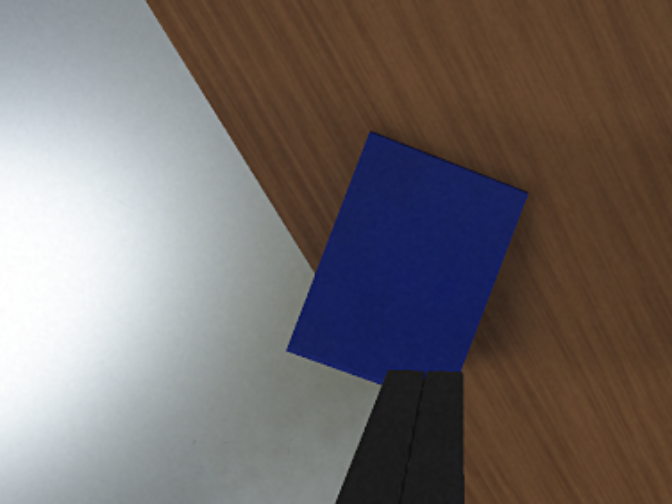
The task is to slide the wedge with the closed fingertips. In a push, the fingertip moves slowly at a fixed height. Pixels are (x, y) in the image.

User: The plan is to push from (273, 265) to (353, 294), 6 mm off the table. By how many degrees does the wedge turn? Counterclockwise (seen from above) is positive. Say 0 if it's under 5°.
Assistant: 16
